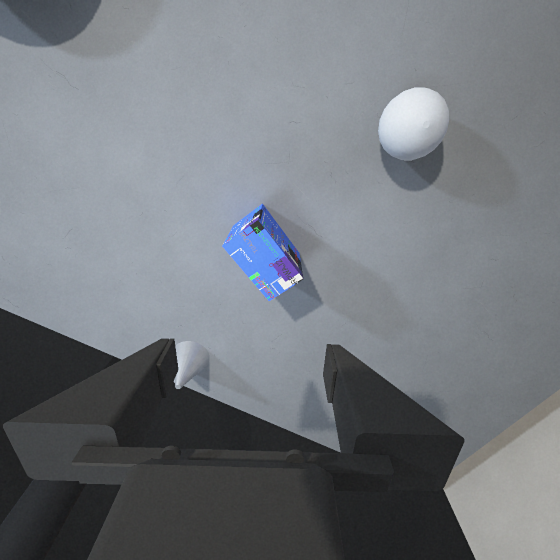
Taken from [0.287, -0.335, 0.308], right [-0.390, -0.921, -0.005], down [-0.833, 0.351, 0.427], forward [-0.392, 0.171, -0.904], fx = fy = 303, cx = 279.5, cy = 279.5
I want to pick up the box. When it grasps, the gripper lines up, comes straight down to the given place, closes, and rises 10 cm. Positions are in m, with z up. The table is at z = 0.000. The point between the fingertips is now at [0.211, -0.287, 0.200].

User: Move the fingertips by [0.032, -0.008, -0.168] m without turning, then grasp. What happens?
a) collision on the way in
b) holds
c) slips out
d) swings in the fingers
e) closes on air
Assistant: c
